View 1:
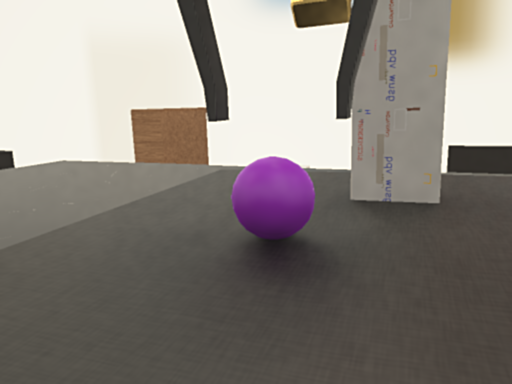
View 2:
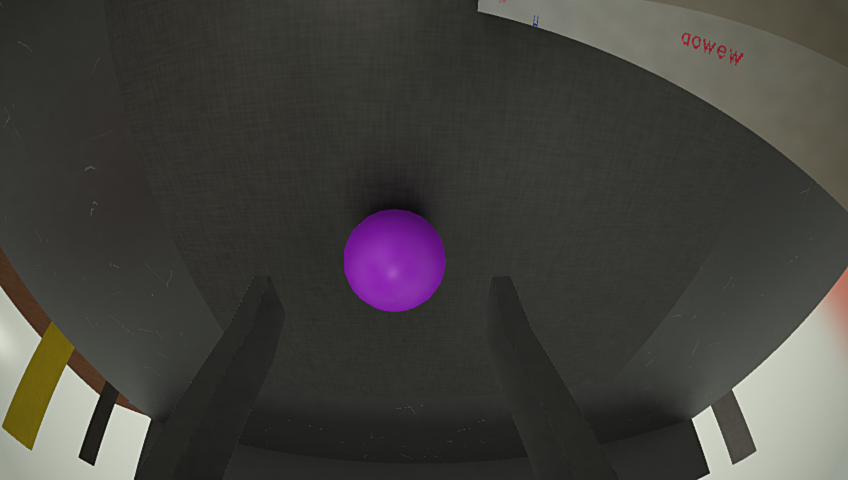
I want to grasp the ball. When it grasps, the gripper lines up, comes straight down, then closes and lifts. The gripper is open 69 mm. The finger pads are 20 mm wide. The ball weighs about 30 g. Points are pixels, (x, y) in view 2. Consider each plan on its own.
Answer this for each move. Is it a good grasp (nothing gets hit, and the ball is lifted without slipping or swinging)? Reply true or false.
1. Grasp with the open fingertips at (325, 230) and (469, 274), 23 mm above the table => true
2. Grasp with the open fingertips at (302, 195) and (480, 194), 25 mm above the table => false
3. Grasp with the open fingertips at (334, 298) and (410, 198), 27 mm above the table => true
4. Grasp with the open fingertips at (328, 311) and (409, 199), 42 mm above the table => false
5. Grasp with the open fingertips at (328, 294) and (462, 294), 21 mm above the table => false
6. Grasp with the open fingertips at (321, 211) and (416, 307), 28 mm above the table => true
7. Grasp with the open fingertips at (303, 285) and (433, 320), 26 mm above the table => false
